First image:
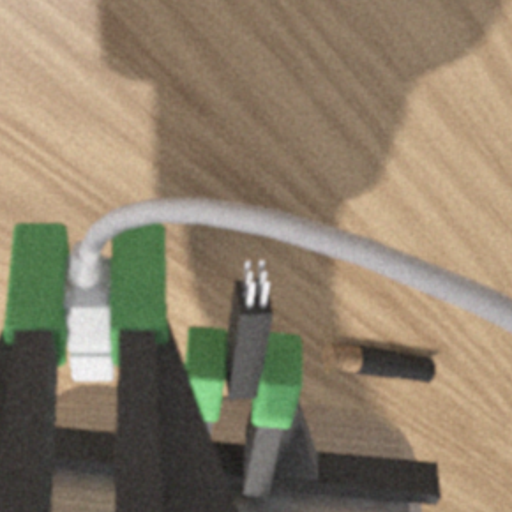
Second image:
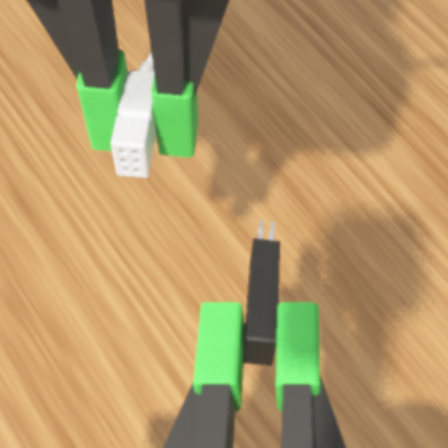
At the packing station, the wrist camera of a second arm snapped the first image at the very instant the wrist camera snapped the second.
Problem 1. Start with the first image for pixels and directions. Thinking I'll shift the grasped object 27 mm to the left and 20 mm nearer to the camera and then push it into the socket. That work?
Not yet. Swing the grasped object's rear end 6.8° further from the camera, pivoting on its tip. Roll it 3.0° anticlockwise, as seen from its rear end. Then make that move, and guide it straight in.

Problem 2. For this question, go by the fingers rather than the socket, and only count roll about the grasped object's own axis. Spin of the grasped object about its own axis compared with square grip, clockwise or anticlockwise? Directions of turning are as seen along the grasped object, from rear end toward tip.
clockwise
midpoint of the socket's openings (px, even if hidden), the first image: x=94, y=356
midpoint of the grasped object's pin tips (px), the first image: x=257, y=270
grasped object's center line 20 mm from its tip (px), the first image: x=246, y=338
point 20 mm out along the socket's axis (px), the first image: x=98, y=410
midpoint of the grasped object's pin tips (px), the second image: x=265, y=230
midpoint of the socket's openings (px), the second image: x=130, y=161
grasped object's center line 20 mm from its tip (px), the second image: x=262, y=295
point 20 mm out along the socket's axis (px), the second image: x=115, y=237
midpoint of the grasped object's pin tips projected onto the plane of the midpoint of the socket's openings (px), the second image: x=265, y=229
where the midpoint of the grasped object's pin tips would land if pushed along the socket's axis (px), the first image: x=257, y=268

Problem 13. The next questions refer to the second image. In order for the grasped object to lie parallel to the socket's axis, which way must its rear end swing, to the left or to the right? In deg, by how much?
1.2° right

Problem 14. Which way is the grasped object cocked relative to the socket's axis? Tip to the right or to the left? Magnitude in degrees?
1.2° right

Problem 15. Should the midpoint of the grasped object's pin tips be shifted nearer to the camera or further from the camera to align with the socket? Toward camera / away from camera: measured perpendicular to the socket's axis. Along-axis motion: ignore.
nearer

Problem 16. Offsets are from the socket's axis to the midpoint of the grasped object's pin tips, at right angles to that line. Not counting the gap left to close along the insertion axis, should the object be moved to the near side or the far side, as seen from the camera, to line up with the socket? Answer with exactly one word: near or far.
near
